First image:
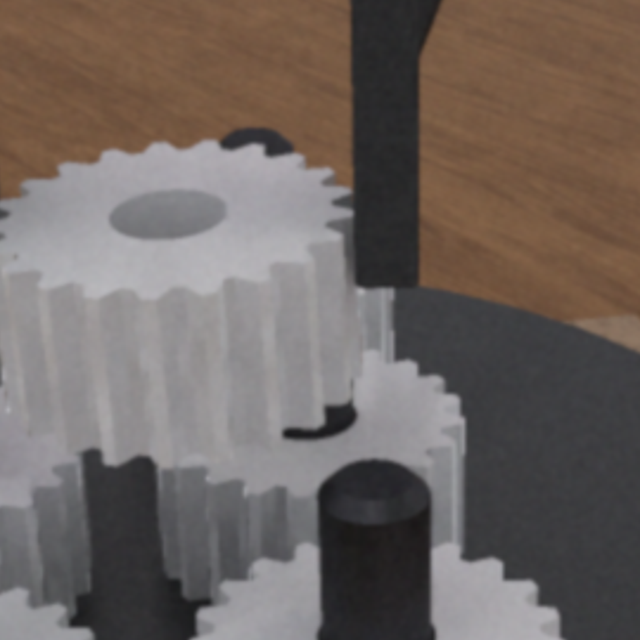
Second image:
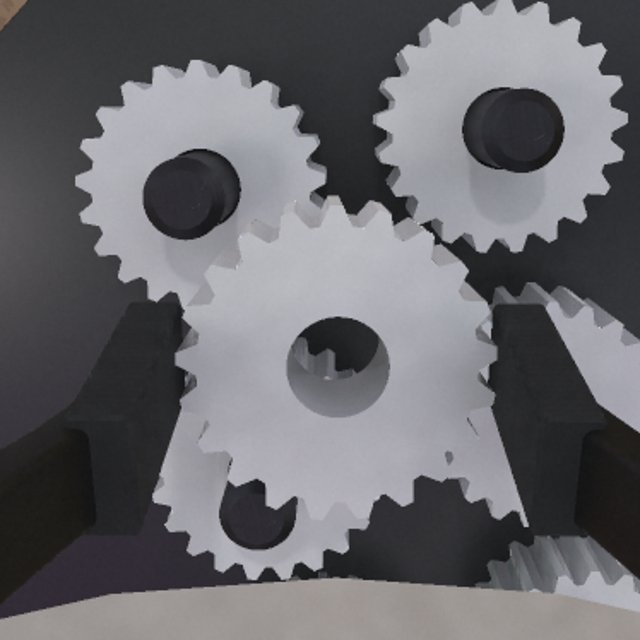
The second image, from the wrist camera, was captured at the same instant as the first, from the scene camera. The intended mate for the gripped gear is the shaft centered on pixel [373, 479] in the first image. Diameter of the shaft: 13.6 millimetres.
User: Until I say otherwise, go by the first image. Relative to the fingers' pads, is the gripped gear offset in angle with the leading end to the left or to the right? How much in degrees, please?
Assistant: 1° right
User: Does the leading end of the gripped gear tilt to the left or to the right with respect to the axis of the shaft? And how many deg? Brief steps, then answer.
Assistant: Leading end at [183, 372]
20 mm back along its center line: [170, 233]
If it were straight, that would be at [174, 231]
The difference has a component of 4.5 px to the left
At about 8.04 px/mm, that's 4.5 / 8.04 = 0.6 mm
Its tail end leans asin(0.6 / 20) = 2° that way, so its leading end points to the right
Final answer: 2° right
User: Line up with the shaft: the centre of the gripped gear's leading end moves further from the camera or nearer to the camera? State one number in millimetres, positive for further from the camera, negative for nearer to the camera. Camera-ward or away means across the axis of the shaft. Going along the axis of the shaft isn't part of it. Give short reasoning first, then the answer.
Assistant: Leading end at [183, 372], shaft at [373, 479]
Gap along the axis ≈ 2.6 mm
Pushed straight on, it lands at [184, 390]
Its miss has a component of 96.4 px further from the camera
Scale that way ≈ 4.01 px/mm
Offset = 96.4 / 4.01 = 24.0 mm
Final answer: -24.0
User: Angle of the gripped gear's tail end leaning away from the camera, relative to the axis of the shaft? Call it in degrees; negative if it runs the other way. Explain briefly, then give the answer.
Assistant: Leading end at [183, 372]
20 mm back along its center line: [170, 233]
If it were straight, that would be at [174, 231]
The difference has a component of 1.6 px nearer to the camera
At about 3.28 px/mm, that's 1.6 / 3.28 = 0.5 mm
Its tail end leans asin(0.5 / 20) = 1° that way, so its leading end points further from the camera
Final answer: -1
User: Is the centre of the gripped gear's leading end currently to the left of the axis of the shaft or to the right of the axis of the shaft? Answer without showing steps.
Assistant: Left
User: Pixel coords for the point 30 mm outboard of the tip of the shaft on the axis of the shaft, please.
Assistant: [369, 249]
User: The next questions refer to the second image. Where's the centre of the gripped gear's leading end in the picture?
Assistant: [334, 336]
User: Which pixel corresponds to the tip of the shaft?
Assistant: [182, 200]
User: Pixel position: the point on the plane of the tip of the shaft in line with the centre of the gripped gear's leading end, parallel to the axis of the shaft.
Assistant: [334, 332]
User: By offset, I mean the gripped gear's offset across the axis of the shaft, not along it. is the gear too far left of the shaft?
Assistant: no
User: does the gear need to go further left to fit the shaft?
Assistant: yes
